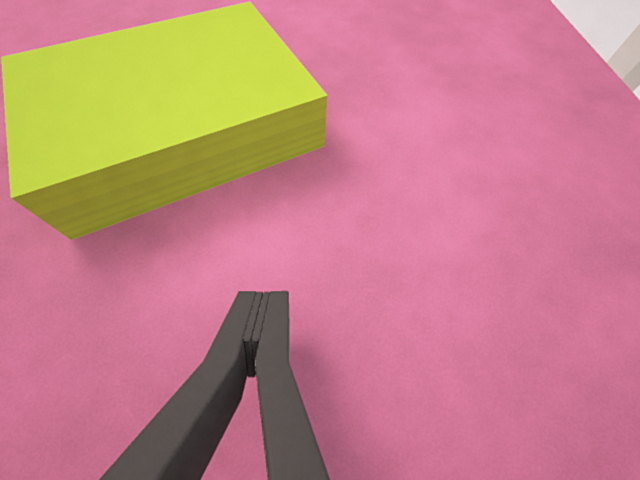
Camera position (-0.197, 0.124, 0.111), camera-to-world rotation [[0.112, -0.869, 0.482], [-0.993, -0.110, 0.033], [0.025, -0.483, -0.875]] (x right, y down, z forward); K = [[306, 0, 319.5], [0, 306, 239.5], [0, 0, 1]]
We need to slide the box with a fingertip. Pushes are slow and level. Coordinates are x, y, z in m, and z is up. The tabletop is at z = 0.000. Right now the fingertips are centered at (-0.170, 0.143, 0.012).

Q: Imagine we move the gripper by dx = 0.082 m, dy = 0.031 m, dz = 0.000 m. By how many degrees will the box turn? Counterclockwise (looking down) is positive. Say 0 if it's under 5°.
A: 14
